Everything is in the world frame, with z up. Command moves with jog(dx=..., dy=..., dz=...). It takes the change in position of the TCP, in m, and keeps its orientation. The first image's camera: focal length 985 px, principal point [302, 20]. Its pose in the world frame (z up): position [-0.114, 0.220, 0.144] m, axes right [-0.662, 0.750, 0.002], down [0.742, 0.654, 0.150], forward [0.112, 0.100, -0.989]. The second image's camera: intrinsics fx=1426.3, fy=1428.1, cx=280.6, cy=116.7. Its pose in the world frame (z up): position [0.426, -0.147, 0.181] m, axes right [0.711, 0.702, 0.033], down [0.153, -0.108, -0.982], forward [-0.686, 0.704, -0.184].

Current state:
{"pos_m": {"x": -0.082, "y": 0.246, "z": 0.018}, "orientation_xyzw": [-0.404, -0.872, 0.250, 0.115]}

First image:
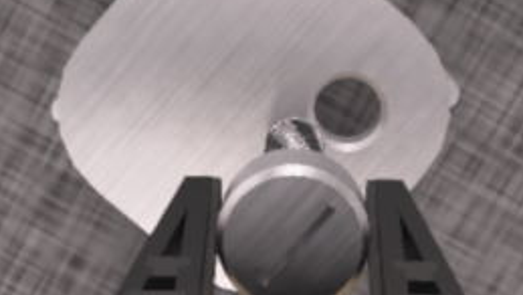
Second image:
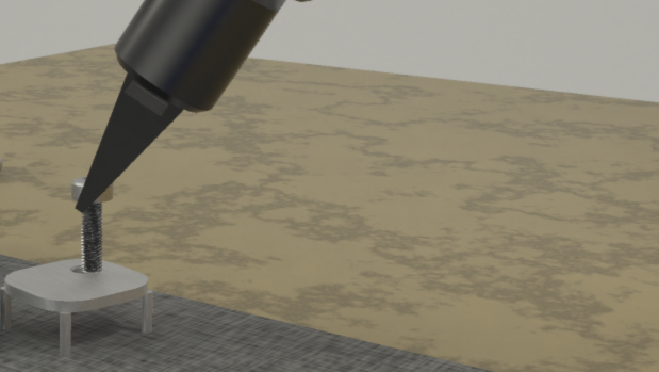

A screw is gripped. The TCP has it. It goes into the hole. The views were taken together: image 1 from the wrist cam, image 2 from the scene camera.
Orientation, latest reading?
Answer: [-0.404, -0.872, 0.250, 0.115]

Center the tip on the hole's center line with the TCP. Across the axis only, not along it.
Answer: jog(dx=-0.010, dy=0.003, dz=0.000)

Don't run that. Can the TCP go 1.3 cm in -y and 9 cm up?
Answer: jog(dx=0.000, dy=-0.013, dz=0.090)
